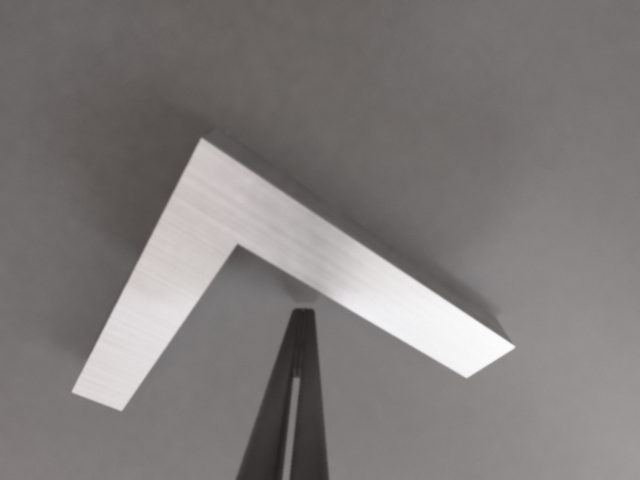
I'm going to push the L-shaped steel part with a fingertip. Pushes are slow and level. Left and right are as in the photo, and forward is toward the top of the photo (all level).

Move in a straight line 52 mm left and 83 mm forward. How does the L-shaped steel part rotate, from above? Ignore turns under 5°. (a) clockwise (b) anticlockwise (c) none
b
